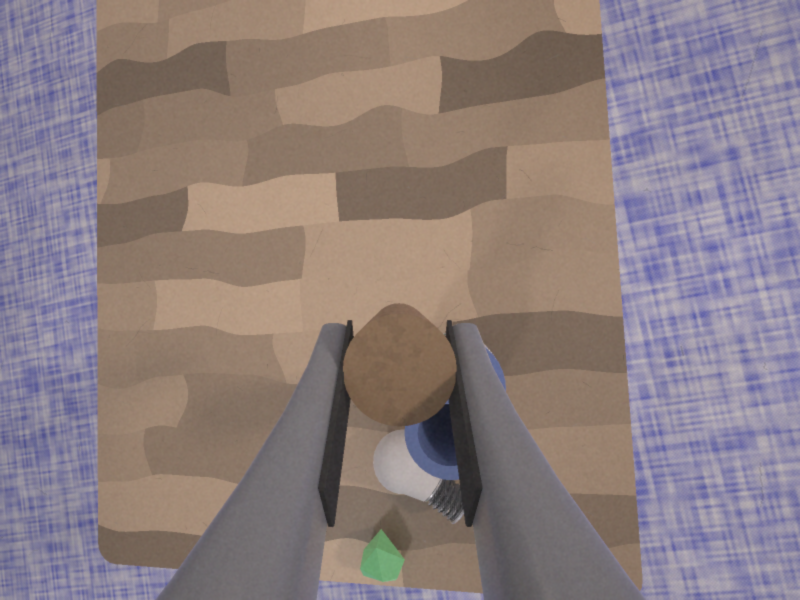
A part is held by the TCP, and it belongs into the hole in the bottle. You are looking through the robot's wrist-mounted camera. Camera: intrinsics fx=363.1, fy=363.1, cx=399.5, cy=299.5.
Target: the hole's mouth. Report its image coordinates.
[448, 435]

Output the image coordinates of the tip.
[398, 331]

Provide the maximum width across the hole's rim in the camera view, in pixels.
64 px

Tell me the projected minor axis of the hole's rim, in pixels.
59 px

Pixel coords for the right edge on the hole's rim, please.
[479, 436]

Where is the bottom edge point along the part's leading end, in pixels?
[398, 358]

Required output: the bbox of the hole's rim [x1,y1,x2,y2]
[417, 404, 479, 466]

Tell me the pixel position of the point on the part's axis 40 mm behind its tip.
[399, 368]

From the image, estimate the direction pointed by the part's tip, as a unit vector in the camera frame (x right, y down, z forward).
[-0.01, -0.05, 1.00]

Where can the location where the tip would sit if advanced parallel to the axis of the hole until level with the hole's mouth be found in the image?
[400, 330]

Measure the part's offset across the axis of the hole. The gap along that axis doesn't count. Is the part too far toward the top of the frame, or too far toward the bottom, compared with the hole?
Too far toward the top

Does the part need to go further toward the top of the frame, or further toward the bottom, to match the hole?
Further toward the bottom

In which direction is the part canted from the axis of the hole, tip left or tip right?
Left

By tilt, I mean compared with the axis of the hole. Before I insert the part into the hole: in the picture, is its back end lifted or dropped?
Dropped

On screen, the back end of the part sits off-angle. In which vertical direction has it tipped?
Down

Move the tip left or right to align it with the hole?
Right

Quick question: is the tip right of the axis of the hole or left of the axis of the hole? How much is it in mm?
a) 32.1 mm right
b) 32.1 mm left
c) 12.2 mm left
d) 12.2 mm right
c
